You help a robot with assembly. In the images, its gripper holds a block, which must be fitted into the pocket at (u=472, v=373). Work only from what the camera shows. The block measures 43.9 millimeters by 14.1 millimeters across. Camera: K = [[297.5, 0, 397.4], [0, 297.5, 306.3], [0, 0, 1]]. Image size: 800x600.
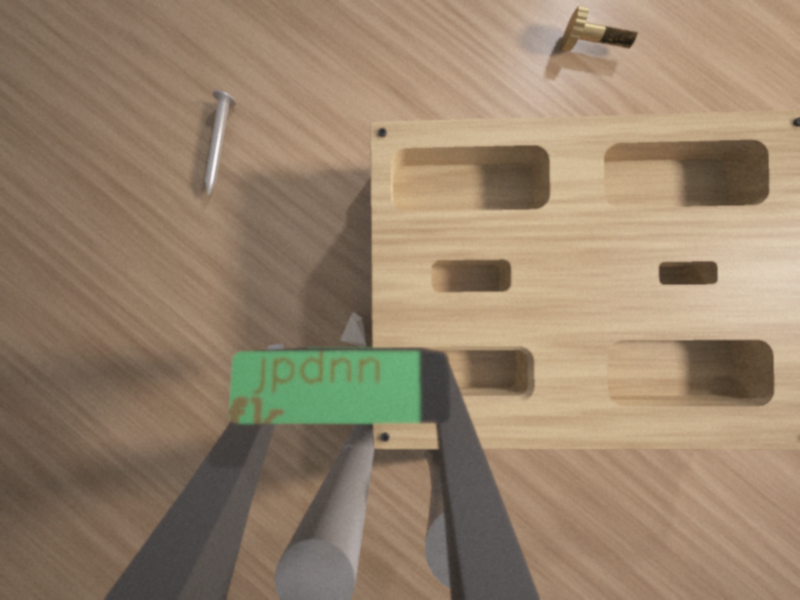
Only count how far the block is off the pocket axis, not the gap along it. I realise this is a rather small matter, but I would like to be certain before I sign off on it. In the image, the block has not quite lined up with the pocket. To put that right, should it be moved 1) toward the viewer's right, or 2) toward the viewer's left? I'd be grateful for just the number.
1

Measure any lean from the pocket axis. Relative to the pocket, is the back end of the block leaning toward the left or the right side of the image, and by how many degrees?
Toward the right side, 2 degrees

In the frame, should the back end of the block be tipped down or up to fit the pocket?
down

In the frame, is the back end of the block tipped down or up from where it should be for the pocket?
up

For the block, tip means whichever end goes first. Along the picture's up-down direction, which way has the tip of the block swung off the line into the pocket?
Downward

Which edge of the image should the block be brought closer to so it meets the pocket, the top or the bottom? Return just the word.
bottom
